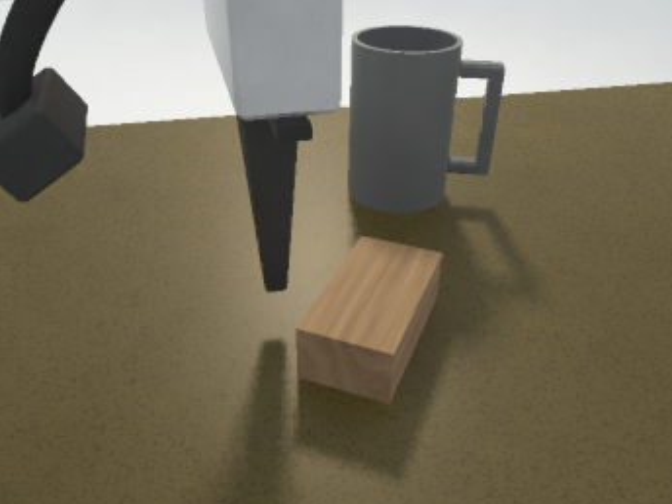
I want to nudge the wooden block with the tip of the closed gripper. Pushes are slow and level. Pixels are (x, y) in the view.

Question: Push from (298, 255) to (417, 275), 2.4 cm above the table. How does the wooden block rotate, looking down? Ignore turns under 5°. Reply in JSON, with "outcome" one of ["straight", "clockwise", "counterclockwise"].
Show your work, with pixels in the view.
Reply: In the view, it goes mostly right.
The center of mass is at (374, 311). Projected to the push's height, it's at (375, 295).
The push's line passes above the center of mass.
Pushing right, above the center of mass, turns it clockwise.
Answer: {"outcome": "clockwise"}
